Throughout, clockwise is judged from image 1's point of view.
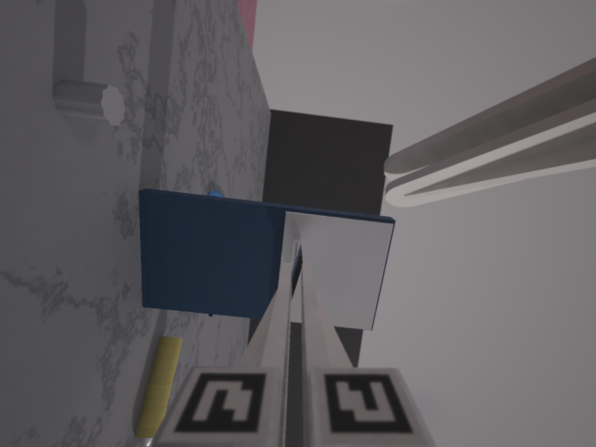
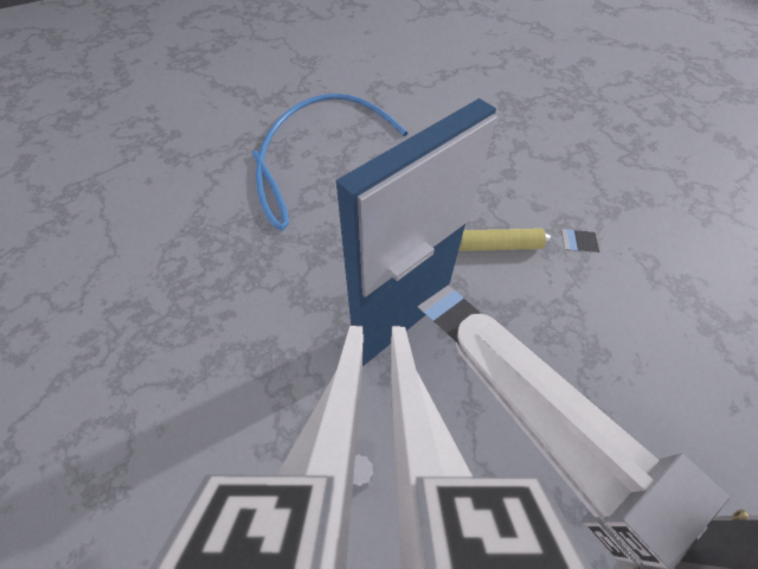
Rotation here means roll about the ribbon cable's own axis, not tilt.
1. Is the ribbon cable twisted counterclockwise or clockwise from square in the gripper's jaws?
Clockwise
